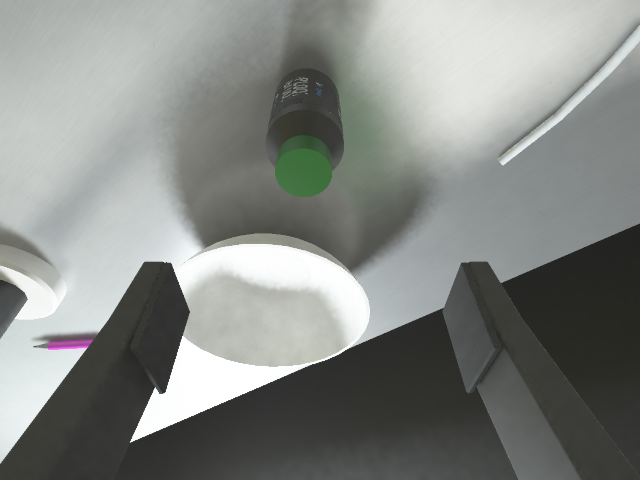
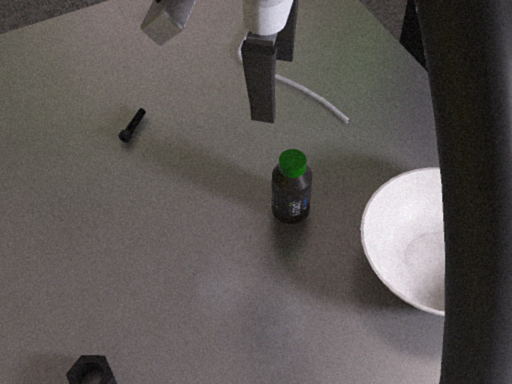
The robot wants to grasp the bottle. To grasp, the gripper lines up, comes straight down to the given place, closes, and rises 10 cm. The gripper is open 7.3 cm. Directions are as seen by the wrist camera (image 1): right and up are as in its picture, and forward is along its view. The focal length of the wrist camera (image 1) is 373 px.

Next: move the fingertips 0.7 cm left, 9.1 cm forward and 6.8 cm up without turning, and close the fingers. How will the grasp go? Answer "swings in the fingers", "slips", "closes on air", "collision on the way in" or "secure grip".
secure grip

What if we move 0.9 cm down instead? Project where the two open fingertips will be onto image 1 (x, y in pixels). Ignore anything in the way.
[181, 319] and [450, 319]

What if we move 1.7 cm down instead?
[181, 352] and [450, 351]
